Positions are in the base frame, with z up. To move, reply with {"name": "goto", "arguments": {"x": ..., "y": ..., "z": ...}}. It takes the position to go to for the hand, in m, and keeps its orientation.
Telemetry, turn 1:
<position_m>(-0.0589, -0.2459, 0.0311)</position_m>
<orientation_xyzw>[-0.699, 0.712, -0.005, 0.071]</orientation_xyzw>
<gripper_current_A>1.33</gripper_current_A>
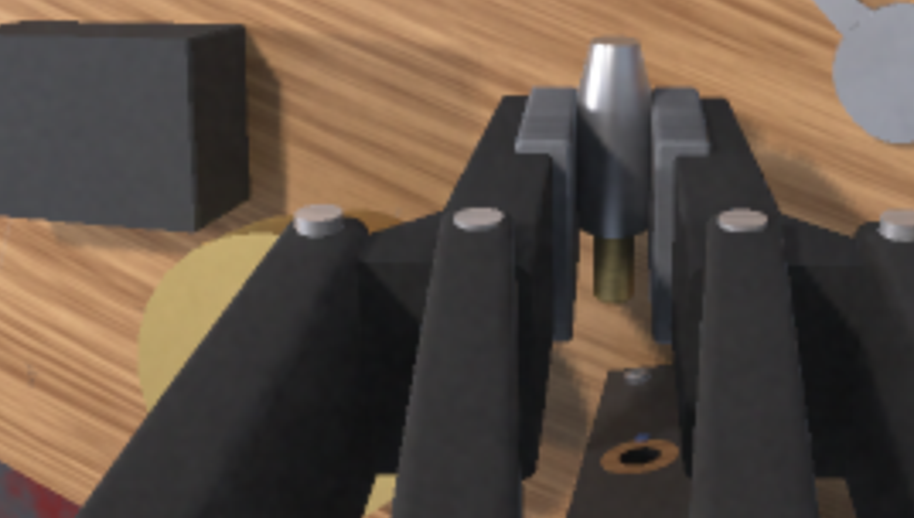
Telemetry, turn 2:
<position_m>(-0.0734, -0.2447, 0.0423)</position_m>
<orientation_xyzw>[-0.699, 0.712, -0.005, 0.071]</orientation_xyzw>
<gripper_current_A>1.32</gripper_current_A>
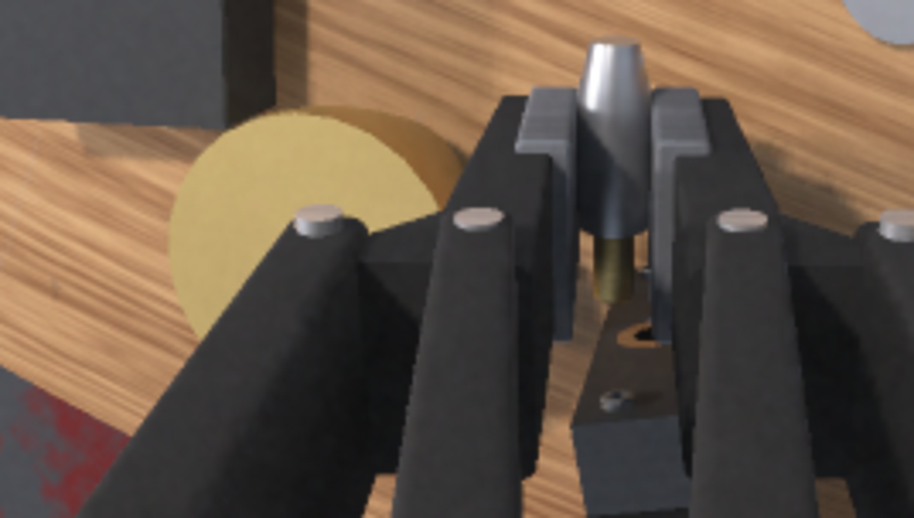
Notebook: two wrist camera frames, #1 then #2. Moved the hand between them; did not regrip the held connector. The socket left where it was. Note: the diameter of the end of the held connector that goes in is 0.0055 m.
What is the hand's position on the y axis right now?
-0.2447
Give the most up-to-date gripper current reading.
1.32 A
